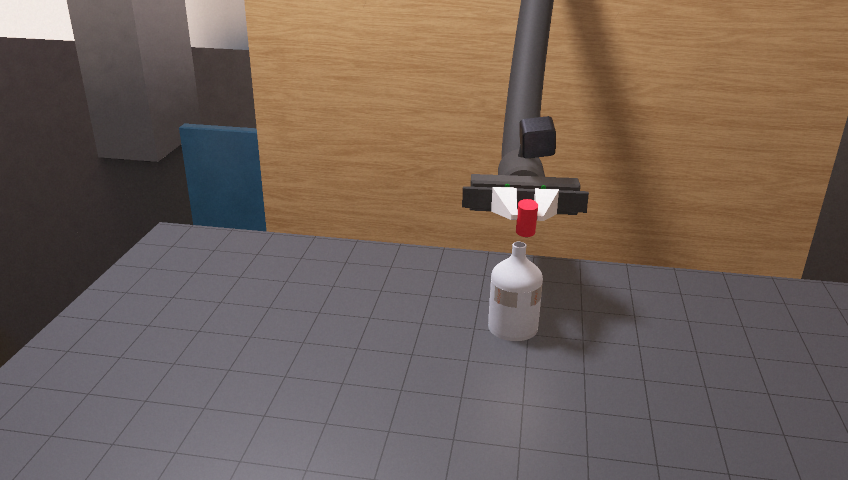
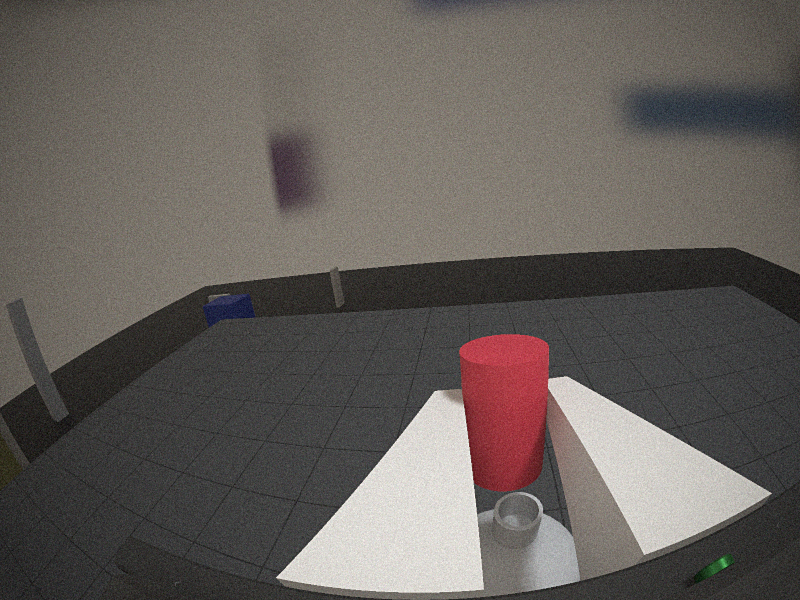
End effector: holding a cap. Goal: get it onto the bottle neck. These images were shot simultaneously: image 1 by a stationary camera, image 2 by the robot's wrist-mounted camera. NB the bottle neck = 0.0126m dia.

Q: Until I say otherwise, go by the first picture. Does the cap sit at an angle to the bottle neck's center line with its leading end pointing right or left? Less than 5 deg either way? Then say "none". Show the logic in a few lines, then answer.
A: Leading end at [525, 231]
20 mm back along its center line: [527, 213]
If it were straight, that would be at [527, 211]
The difference has a component of 0.3 px right
At about 1.14 px/mm, that's 0.3 / 1.14 = 0.3 mm
Its tail end leans asin(0.3 / 20) = 1° that way, so its leading end points left
Answer: none

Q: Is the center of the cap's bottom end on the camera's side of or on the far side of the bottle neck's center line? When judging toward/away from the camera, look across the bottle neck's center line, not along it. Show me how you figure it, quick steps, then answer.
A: The first picture: leading end at [525, 231], bottle neck at [519, 244]
The second picture: leading end at [504, 466], bottle neck at [518, 510]
Let g be the gap along the axis, d the offset away from the first picture's camera, and s the offset to the right in the first picture
s ≈ 4.4 mm
In the first picture it looks 12.0 mm out along the axis: 0.89 g + 0.46 d = 12.0
In the second picture it looks 9.8 mm out along the axis: 0.59 g - 0.79 d - 0.17 s = 9.8
Solving: g = 14.7 mm, d = -2.4 mm
Answer: camera's side

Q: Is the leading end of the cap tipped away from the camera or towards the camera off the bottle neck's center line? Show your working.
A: If it were straight, the cap would be seen about 63° from end-on
It's seen about 55° from end-on
Its tail end leans 63 - 55 = 8° towards the camera, so its leading end points away from the camera
Answer: away

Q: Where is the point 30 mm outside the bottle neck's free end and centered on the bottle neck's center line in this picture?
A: [521, 215]

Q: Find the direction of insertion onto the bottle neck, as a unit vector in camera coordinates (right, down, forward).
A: [-0.01, 0.89, 0.46]

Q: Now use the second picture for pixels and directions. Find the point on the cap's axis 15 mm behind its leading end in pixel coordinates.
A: [505, 411]

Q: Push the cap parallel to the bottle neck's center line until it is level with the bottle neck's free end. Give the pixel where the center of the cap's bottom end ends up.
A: [500, 504]

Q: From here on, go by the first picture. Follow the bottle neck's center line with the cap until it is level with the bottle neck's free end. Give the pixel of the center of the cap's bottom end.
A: [524, 246]

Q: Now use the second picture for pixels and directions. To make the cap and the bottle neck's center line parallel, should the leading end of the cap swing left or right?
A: left

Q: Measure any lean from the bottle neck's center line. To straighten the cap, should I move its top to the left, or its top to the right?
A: Top to the right
